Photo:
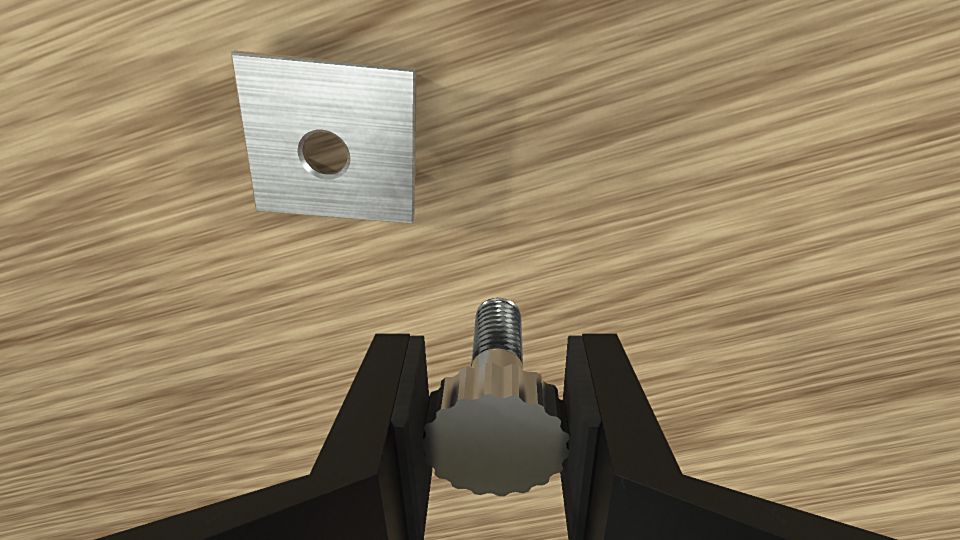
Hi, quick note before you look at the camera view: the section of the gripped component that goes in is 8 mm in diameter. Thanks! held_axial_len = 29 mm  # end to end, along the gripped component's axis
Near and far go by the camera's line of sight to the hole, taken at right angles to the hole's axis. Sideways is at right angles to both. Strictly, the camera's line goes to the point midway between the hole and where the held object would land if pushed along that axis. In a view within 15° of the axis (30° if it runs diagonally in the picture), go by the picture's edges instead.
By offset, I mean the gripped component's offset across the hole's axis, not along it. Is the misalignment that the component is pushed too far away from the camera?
Yes
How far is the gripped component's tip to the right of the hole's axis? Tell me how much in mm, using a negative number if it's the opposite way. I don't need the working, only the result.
39.7
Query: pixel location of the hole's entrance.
(324, 155)
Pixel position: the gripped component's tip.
(498, 315)
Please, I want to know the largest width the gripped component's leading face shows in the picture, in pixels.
45 px
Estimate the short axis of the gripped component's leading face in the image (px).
36 px
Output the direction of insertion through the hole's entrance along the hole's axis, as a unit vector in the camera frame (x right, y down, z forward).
[0.00, -0.54, 0.84]
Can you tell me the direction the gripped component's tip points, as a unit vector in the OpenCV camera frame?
[0.02, -0.53, 0.85]
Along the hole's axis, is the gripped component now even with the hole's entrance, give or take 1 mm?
no
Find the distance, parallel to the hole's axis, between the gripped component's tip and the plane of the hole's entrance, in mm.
34.5 mm
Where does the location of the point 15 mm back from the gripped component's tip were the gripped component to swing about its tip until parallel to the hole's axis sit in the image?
(498, 375)
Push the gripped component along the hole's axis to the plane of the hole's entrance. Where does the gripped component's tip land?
(497, 223)
